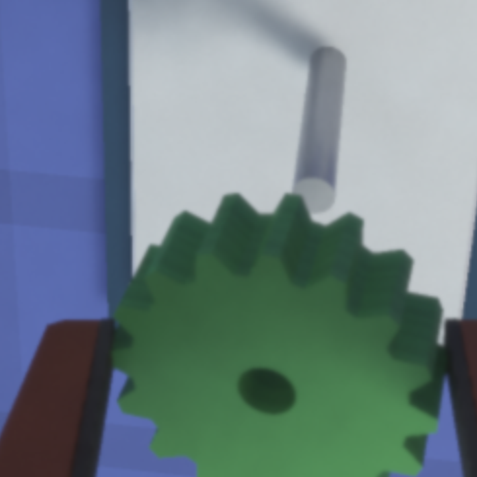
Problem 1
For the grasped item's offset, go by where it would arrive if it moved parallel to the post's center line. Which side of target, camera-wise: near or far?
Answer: Near.

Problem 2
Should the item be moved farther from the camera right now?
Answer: Yes

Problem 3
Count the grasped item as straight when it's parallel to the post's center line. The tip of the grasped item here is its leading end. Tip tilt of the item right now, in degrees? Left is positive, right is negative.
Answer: -8°

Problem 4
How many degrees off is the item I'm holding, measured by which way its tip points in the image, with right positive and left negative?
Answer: 8°

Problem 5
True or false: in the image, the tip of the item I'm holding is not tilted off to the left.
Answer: True

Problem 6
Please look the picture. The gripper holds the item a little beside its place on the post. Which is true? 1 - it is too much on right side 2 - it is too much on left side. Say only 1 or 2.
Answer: 2

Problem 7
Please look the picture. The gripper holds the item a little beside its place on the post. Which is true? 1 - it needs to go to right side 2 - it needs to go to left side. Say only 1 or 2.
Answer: 1

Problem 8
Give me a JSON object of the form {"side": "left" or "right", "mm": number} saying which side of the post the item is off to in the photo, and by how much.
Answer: {"side": "left", "mm": 1.2}
